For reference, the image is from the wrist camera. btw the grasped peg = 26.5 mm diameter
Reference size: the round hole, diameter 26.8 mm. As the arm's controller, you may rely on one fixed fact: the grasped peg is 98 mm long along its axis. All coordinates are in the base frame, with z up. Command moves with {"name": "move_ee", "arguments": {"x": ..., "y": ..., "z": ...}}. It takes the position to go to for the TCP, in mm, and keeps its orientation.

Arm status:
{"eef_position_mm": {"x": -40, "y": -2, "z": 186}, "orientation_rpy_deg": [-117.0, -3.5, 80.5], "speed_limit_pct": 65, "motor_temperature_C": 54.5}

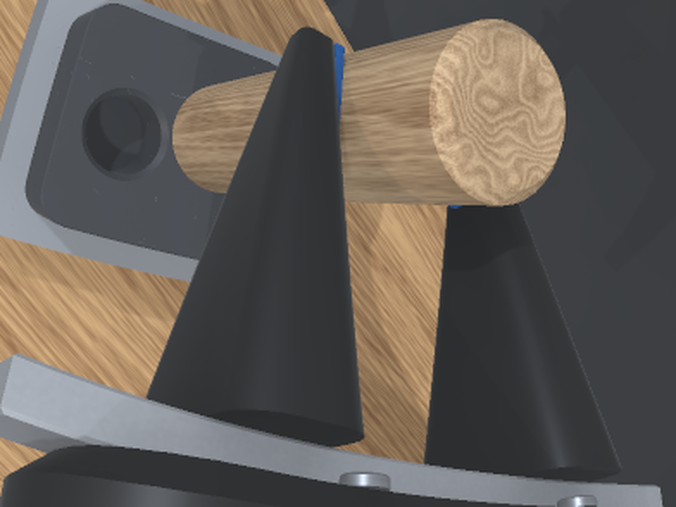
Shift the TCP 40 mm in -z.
{"name": "move_ee", "arguments": {"x": -40, "y": -2, "z": 146}}
